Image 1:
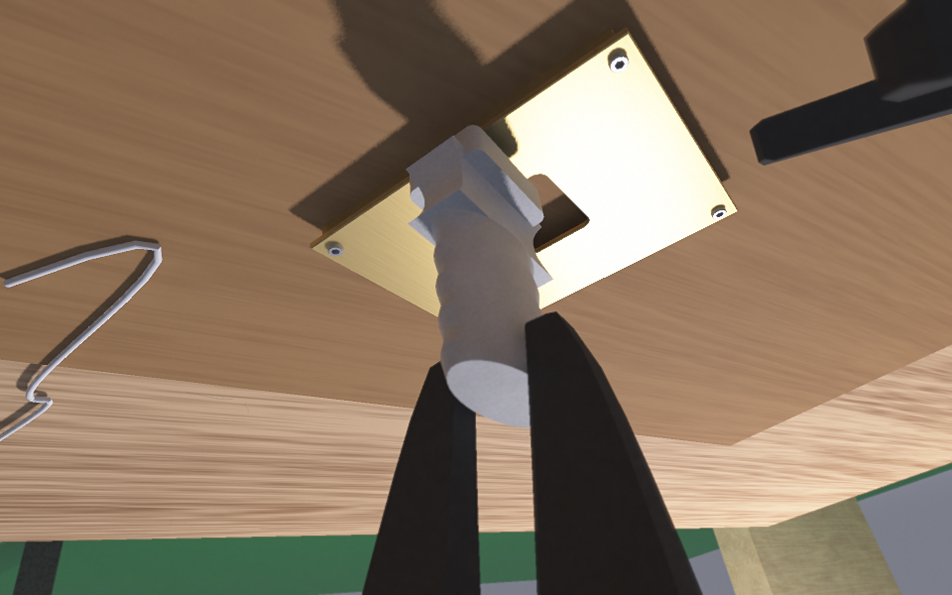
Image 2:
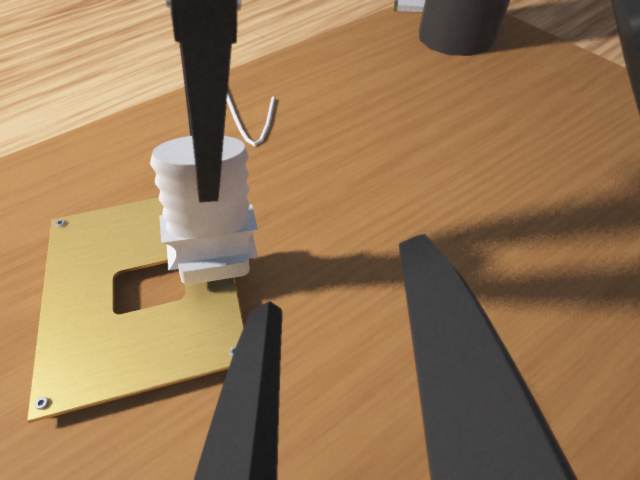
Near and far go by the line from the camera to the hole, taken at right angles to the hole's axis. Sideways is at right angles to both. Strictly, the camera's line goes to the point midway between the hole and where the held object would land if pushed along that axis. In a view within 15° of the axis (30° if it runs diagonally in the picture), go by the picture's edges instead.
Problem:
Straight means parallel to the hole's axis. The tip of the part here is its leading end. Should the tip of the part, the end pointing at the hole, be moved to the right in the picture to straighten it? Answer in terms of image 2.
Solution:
Yes
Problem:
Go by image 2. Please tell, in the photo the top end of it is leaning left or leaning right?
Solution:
right
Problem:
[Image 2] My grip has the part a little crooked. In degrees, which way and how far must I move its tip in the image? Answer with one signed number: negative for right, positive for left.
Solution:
-6.5°
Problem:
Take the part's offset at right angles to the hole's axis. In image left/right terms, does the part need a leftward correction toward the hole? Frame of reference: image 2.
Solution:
Yes
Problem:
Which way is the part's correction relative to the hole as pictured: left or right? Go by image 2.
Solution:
Left
